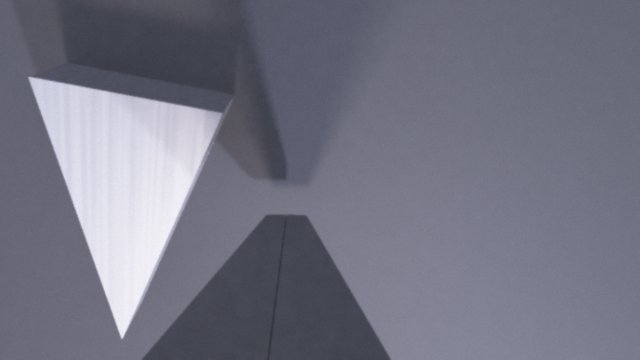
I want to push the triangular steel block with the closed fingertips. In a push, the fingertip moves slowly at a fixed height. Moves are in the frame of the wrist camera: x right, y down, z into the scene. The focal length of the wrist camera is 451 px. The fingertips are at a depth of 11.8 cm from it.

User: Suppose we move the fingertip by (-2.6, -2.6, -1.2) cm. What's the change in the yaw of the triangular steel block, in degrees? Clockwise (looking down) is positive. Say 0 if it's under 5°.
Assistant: -31

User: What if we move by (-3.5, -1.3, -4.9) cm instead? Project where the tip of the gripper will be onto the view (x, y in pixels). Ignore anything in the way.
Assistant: (34, 165)

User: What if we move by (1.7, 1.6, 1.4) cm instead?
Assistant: (347, 271)

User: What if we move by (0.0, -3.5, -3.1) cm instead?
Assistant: (274, 51)
